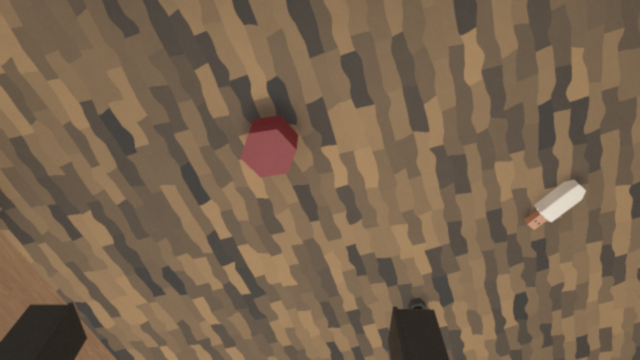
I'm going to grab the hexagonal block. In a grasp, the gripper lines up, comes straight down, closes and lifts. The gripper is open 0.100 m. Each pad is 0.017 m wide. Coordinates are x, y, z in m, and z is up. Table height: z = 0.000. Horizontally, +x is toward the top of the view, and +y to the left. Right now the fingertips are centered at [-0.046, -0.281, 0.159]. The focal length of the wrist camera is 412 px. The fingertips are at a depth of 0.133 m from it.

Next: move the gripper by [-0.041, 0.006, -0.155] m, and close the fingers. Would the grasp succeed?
No
